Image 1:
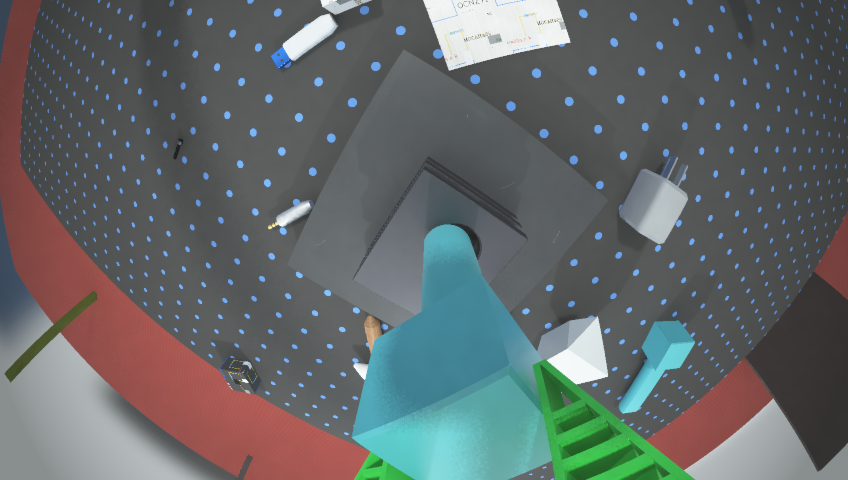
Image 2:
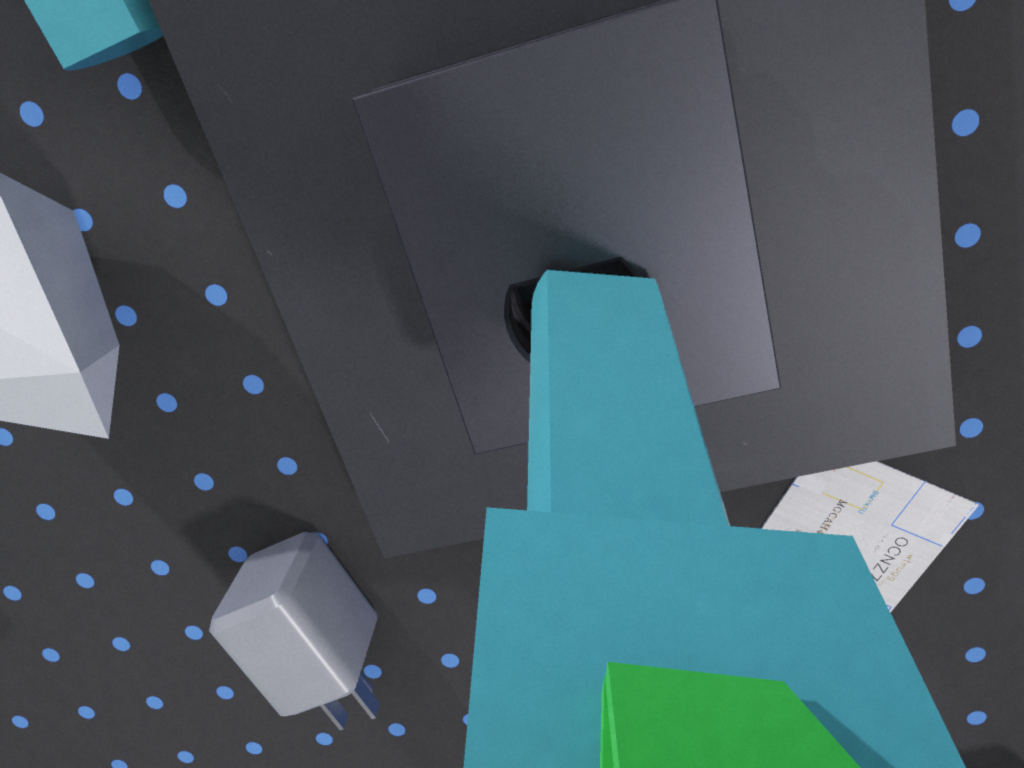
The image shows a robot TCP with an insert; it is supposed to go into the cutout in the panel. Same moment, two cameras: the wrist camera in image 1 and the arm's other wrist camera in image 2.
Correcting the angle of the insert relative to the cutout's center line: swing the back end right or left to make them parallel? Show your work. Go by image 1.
Tip at (447, 247)
50 mm back along its center line: (453, 293)
If it were straight, that would be at (446, 303)
The difference has a component of 7.6 px right
At about 2.55 px/mm, that's 7.6 / 2.55 = 3.0 mm
Its back end leans asin(3.0 / 50) = 3° that way, so its tip points left
=> left

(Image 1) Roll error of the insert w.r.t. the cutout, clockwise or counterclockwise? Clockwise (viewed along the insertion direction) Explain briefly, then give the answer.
Across its tip, its midline runs from (431, 258) to (462, 237)
Matched to the cutout, that would run from (436, 262) to (458, 232)
So it's rolled about 20° clockwise
=> clockwise

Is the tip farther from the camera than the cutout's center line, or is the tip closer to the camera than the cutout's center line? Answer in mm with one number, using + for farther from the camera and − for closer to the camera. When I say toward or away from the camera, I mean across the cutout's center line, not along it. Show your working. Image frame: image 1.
Image 1: tip at (447, 247), cutout at (454, 248)
Image 2: tip at (596, 308), cutout at (575, 312)
Let g be the gap along the axis, d the offset away from image 1's camera, and s the offset to the right in image 1
s ≈ -4.0 mm
In image 1 it looks -0.6 mm out along the axis: 0.45 g + 0.89 d + 0.02 s = -0.6
In image 2 it looks -0.8 mm out along the axis: 0.34 g - 0.62 d + 0.7 s = -0.8
Solving: g = 2.5 mm, d = -1.9 mm
=> -1.9

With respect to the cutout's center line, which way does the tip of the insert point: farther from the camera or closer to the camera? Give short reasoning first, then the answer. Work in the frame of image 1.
If it were straight, the insert would be seen about 26° from end-on
It's seen about 21° from end-on
Its back end leans 26 - 21 = 5° closer to the camera, so its tip points farther from the camera
=> farther
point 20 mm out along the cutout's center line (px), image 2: (576, 350)
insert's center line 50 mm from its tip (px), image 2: (616, 456)
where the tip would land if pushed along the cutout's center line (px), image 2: (595, 304)
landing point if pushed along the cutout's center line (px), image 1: (447, 245)

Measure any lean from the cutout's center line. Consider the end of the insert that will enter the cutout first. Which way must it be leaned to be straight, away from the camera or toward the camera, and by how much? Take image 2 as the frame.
Away from the camera, 6°

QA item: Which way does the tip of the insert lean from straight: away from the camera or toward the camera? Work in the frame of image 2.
The tip leans 6° toward the camera.

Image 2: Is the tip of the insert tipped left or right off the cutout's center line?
left
